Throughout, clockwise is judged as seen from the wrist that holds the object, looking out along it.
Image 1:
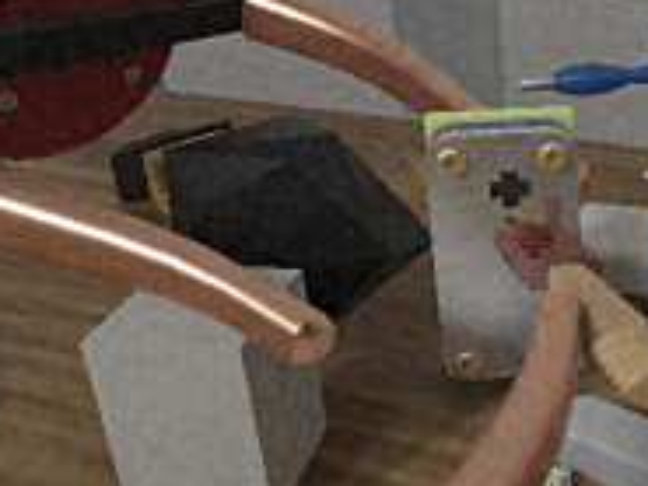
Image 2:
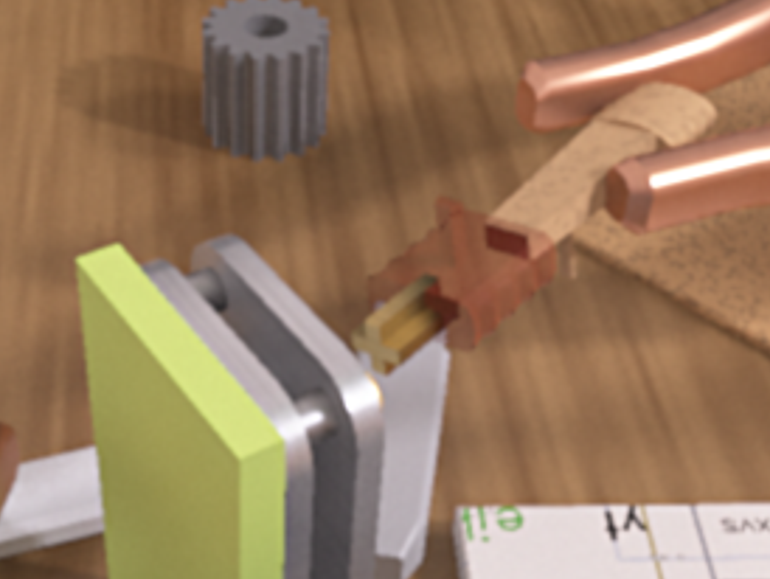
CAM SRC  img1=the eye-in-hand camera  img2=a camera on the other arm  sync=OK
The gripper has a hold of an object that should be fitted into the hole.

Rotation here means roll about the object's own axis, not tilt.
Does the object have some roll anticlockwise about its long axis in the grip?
no
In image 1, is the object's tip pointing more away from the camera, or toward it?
away
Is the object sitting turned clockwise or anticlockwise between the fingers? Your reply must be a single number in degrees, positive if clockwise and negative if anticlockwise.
12
